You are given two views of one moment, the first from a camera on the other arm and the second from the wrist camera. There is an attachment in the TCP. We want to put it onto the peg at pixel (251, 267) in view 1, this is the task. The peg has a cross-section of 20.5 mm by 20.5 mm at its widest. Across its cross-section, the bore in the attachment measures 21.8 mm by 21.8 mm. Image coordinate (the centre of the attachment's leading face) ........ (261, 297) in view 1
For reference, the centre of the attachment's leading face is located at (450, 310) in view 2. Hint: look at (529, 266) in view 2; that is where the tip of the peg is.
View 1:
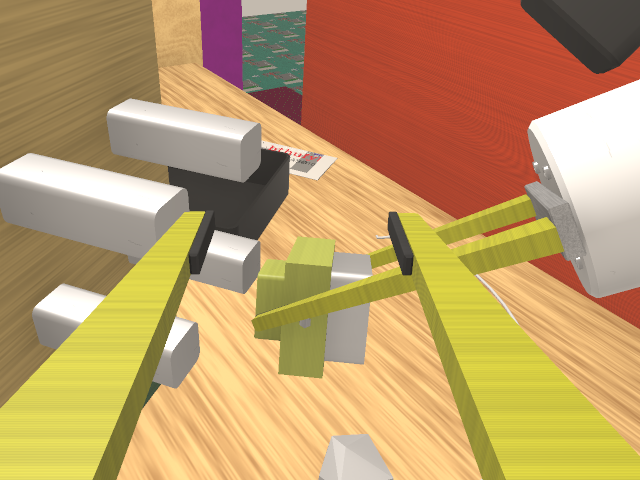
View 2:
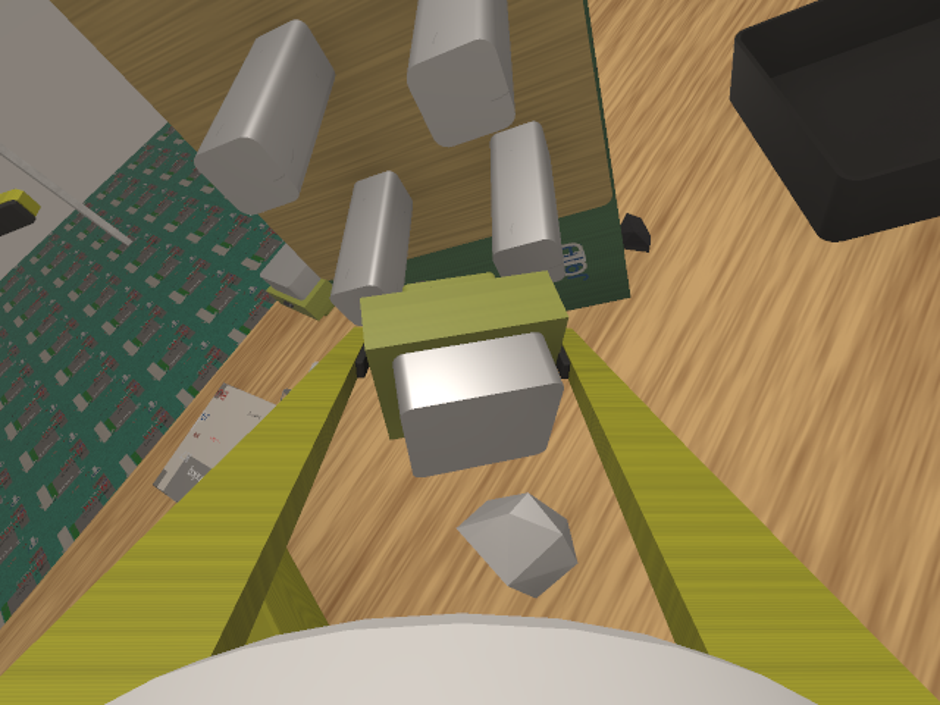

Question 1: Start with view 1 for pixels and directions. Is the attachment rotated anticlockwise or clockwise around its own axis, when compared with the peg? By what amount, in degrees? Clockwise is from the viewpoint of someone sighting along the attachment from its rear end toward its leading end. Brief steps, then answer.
Across its leading end, its midline runs from (259, 327) to (262, 265)
Matched to the peg, that would run from (261, 321) to (260, 270)
So it's rolled about 22° clockwise
Answer: 22° clockwise
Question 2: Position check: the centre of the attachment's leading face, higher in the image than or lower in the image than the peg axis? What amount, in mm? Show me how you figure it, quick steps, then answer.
Leading end at (261, 297), peg at (251, 267)
Gap along the axis ≈ 15.4 mm
Pushed straight on, it lands at (227, 288)
Its miss has a component of 26.0 px toward the bottom of the picture
Scale that way ≈ 2.24 px/mm
Offset = 26.0 / 2.24 = 11.6 mm
Answer: 11.6 mm lower
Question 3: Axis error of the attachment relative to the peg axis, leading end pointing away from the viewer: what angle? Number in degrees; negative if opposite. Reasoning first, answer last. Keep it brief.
If it were straight, the attachment would be seen about 72° from end-on
It's seen about 82° from end-on
Its rear end leans 82 - 72 = 10° away from the viewer, so its leading end points toward the viewer
Answer: -10
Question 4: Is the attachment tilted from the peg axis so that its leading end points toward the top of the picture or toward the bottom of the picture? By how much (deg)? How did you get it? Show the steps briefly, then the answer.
Leading end at (261, 297)
30 mm back along its center line: (331, 303)
If it were straight, that would be at (328, 315)
The difference has a component of 12.2 px toward the top of the picture
At about 2.43 px/mm, that's 12.2 / 2.43 = 5.0 mm
Its rear end leans asin(5.0 / 30) = 10° that way, so its leading end points toward the bottom of the picture
Answer: 10° down
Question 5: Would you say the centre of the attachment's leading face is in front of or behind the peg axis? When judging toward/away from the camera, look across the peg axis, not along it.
In front
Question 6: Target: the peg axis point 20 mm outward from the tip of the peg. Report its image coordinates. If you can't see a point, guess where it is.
(291, 277)
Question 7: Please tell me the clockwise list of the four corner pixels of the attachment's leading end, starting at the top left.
(267, 257), (264, 317), (253, 339), (257, 274)
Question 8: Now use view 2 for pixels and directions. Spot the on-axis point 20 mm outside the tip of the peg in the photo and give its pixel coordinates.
(533, 316)
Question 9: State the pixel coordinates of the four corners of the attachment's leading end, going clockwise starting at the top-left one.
(401, 284), (494, 270), (491, 331), (410, 345)
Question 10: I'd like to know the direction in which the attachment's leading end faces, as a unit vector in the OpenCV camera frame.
[-0.21, -0.77, 0.60]
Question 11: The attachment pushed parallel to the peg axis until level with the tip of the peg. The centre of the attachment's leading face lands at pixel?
(451, 273)
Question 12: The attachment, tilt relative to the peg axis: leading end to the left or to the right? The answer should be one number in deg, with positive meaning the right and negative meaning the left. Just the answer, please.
-13
